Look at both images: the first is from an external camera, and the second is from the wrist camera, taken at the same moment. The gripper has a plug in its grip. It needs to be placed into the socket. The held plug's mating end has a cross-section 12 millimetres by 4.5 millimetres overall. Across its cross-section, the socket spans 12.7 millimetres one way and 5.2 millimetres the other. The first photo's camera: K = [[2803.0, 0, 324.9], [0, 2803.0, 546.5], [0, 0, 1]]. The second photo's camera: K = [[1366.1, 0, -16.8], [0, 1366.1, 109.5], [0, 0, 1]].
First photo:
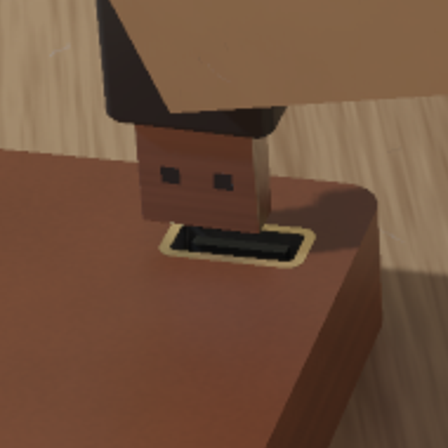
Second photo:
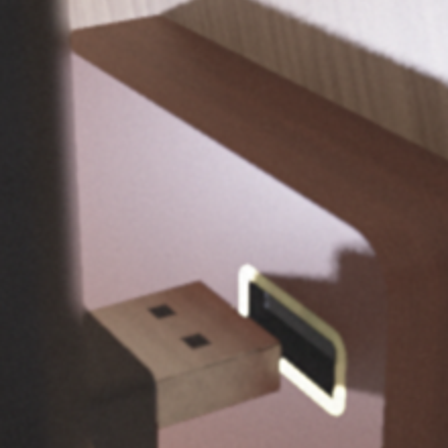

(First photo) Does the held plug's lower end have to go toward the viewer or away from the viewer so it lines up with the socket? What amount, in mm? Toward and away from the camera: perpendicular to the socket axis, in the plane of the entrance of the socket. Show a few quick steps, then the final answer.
The first photo: tip at (207, 216), socket at (237, 242)
The second photo: tip at (240, 332), socket at (289, 336)
Let g be the gap along the axis, d the offset away from the first photo's camera, and s the offset to the right in the first photo
s ≈ -2.7 mm
In the first photo it looks 2.8 mm out along the axis: 0.85 g + 0.53 d = 2.8
In the second photo it looks -1.4 mm across the axis (down is positive): -0.96 d + 0.27 s = -1.4
Solving: g = 2.9 mm, d = 0.7 mm
Final answer: 0.7 mm toward
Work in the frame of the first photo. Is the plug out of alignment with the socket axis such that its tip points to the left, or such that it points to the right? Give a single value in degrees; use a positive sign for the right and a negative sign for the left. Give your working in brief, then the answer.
Tip at (207, 216)
10 mm back along its center line: (201, 127)
If it were straight, that would be at (199, 126)
The difference has a component of 1.6 px to the right
At about 10.49 px/mm, that's 1.6 / 10.49 = 0.2 mm
Its tail end leans asin(0.2 / 10) = 1° that way, so its tip points to the left
Final answer: -1
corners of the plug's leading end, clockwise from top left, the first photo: (155, 196), (272, 211), (259, 236), (141, 221)
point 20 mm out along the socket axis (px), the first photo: (223, 61)
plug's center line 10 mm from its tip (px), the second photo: (131, 364)
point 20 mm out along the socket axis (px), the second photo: (62, 399)
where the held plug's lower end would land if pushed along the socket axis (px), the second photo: (270, 324)
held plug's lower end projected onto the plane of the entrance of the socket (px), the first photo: (209, 241)
